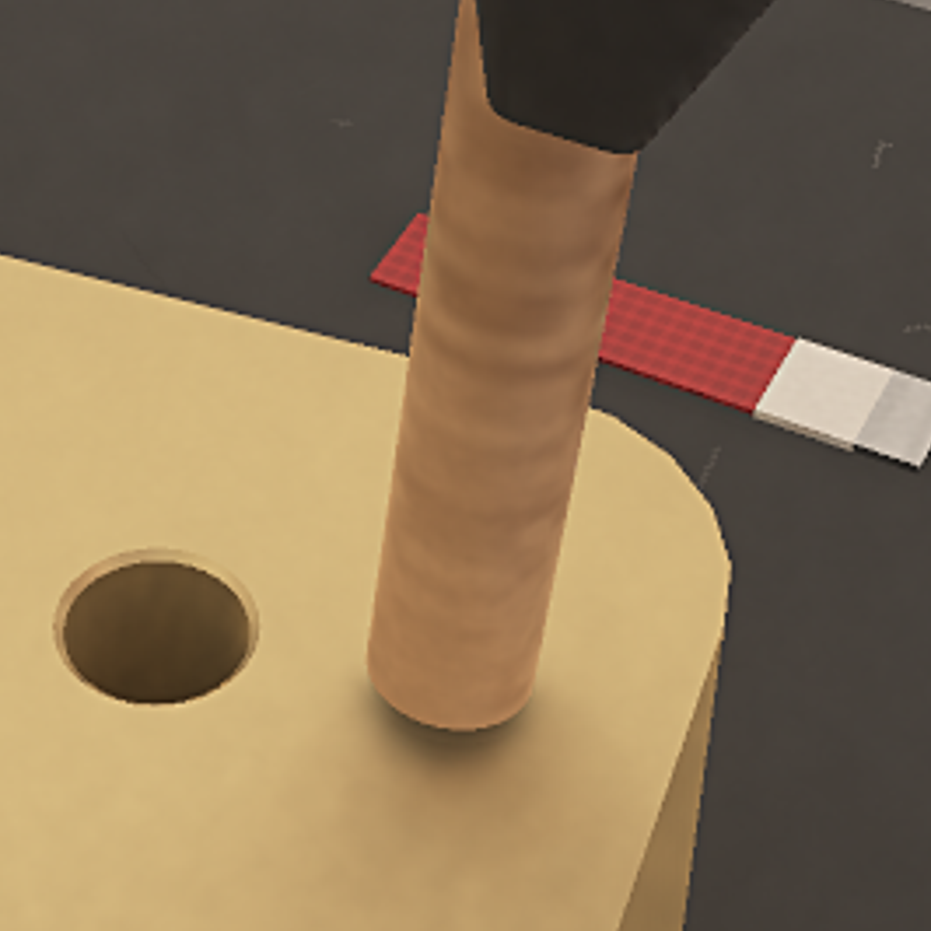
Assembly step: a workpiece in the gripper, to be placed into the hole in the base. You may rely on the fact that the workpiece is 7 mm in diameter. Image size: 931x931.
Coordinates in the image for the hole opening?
(156, 625)
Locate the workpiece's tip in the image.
(449, 667)
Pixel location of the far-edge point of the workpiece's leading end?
(445, 607)
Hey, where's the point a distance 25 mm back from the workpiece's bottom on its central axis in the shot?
(529, 197)
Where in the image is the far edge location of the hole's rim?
(158, 555)
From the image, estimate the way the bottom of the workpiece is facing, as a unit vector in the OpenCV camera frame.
[0.01, 0.79, 0.62]
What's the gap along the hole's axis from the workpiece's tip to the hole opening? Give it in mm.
1.0 mm
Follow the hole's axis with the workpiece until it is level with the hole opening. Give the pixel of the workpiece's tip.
(449, 681)
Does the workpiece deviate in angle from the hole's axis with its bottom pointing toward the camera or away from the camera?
toward
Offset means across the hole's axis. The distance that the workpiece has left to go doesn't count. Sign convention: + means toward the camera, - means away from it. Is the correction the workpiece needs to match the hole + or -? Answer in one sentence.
The correction is -.
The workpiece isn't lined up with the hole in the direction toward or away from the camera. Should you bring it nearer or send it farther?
Farther
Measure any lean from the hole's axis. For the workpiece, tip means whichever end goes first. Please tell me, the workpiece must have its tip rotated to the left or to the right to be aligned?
To the right.
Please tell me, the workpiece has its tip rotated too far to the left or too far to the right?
Too far to the left.
